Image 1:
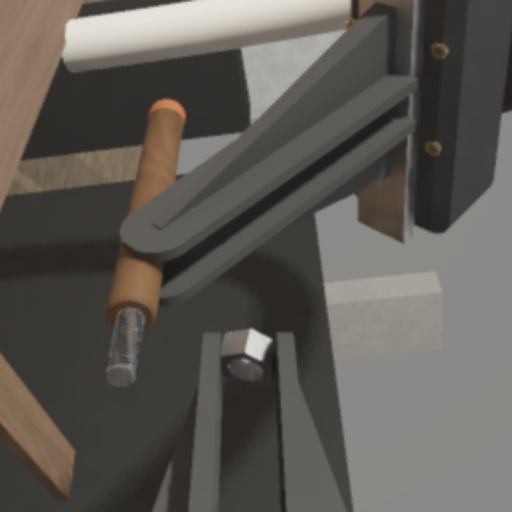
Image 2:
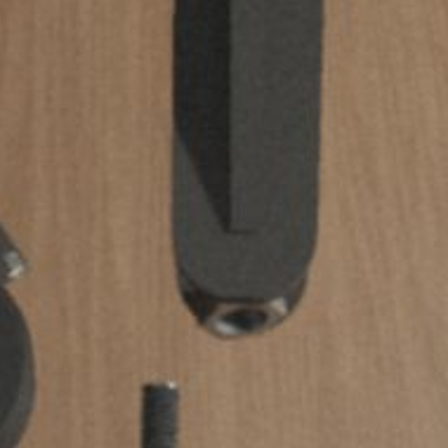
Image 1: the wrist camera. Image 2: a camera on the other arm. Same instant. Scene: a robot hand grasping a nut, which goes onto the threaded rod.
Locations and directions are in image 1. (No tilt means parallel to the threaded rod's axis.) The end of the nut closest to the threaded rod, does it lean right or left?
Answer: It leans right.
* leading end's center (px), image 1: x=251, y=345

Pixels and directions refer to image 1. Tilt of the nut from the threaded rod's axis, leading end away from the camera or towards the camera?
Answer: towards

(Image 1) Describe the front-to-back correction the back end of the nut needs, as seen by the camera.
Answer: Leaning toward the camera

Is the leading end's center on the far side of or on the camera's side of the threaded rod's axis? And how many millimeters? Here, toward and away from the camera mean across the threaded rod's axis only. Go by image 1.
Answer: camera's side, 14 mm

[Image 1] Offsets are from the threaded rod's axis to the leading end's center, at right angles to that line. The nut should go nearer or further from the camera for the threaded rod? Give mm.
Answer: Further, 14 mm.
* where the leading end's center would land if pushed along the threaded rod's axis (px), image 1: x=251, y=334
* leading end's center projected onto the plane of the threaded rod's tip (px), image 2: x=242, y=342
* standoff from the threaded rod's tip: 3 mm
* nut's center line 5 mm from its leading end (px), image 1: x=245, y=369
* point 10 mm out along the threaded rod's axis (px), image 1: x=111, y=420
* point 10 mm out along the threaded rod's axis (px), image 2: x=163, y=320
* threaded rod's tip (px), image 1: x=119, y=377
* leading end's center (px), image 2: x=242, y=321
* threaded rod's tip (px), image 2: x=161, y=386
